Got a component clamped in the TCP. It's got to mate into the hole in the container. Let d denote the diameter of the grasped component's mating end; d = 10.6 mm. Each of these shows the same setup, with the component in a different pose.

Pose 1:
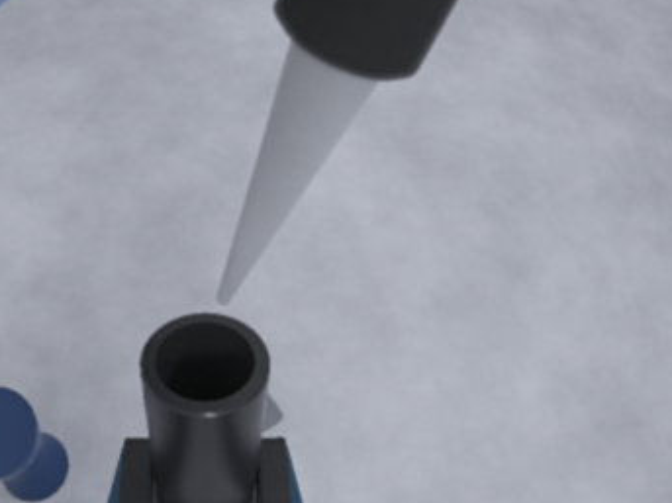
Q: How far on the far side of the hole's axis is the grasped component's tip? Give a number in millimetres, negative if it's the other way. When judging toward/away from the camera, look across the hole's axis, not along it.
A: 3.4
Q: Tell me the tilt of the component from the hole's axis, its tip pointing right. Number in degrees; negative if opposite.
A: -15
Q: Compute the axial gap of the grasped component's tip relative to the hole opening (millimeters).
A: 10.4

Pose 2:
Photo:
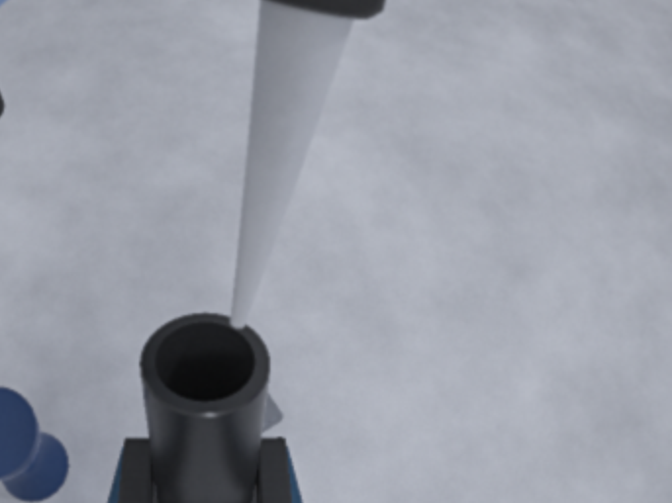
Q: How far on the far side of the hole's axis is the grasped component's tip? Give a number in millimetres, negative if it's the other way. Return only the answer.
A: -2.3
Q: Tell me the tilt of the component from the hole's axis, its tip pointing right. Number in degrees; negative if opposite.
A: -8
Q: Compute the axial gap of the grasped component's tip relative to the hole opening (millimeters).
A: 11.7

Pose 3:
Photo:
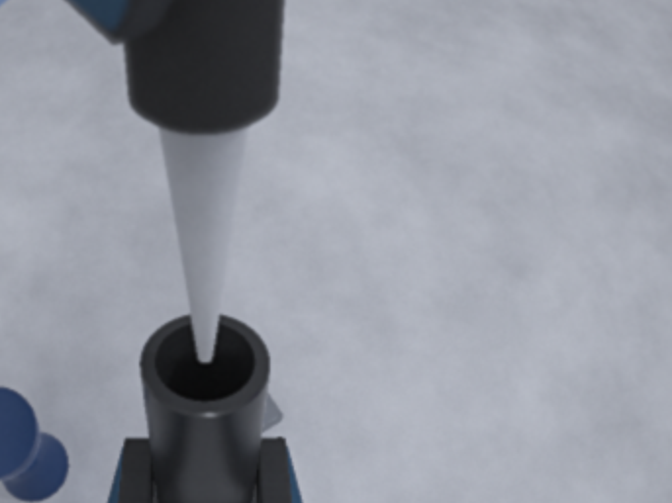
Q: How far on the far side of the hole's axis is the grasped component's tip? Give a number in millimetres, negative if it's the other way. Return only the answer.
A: 0.0
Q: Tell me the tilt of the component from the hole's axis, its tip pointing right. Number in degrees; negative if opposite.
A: 0
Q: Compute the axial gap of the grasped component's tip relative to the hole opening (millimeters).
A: 0.8

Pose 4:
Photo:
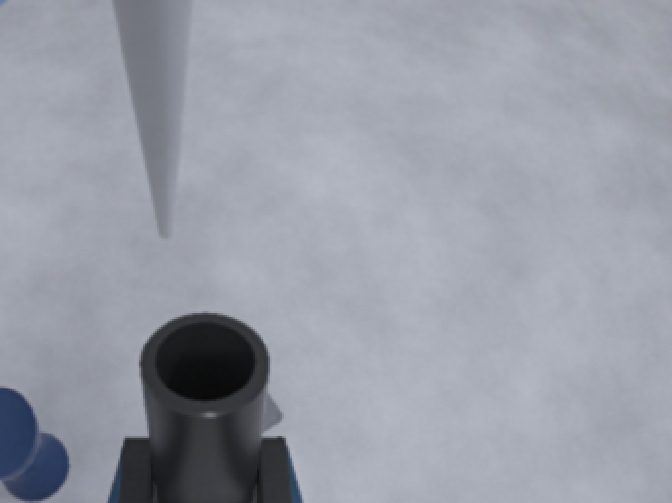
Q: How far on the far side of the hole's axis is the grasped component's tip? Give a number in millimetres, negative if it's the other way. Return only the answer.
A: 3.9
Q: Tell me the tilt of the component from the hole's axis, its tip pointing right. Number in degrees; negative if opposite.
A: 0
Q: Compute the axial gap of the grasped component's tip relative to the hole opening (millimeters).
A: 23.1

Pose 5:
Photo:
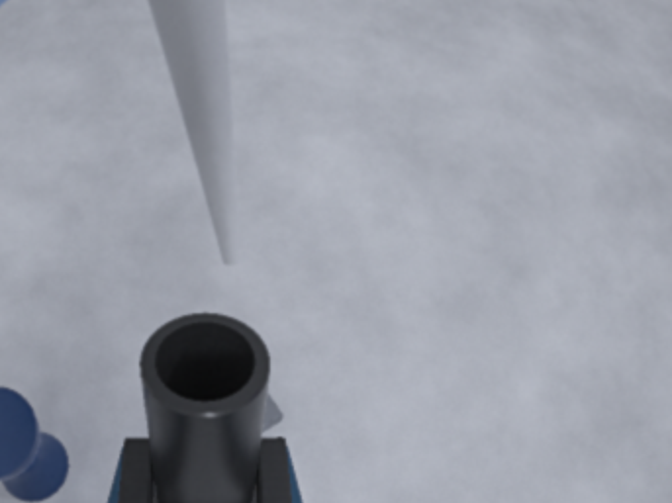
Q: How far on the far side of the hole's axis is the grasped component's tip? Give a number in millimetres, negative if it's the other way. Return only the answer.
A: -2.4
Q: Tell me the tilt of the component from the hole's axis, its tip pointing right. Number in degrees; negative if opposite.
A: 9
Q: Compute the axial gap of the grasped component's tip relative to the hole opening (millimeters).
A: 23.8

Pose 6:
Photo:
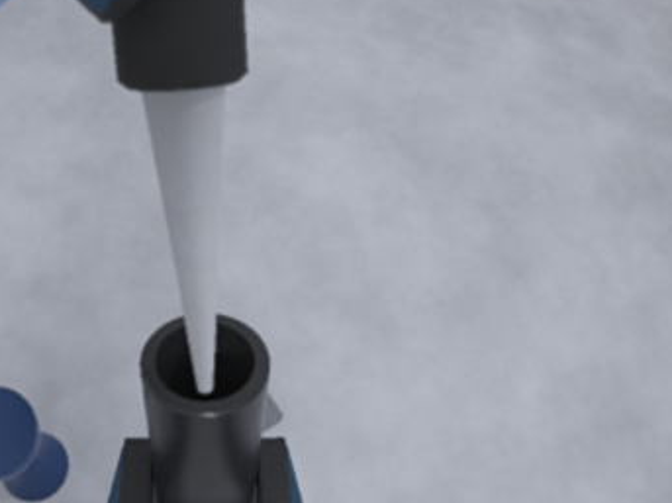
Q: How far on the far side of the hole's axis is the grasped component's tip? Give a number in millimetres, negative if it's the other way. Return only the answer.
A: -5.8
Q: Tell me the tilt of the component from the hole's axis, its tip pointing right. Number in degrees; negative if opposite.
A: 3
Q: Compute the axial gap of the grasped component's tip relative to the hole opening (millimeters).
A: 0.5

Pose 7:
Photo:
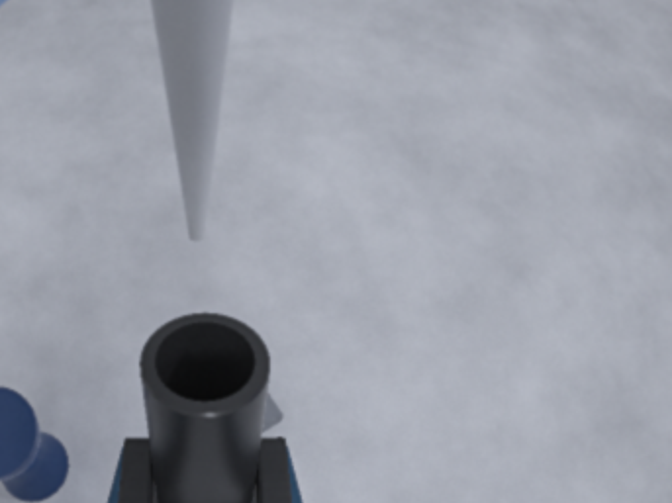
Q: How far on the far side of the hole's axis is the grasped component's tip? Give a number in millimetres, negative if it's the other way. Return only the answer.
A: 2.1
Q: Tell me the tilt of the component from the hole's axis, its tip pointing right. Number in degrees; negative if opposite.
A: 0
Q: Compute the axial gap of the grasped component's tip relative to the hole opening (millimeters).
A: 24.0

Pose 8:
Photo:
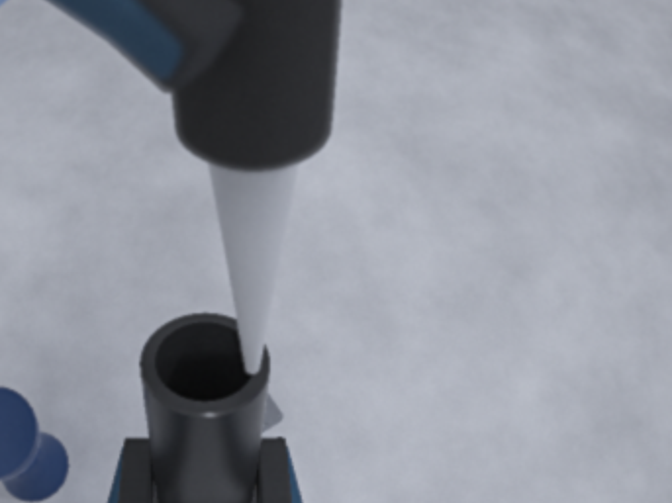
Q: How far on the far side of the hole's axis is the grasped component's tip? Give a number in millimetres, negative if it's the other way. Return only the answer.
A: -1.3
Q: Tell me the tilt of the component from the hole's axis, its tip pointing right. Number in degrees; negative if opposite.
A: 3
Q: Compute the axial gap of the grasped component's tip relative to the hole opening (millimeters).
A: 0.2
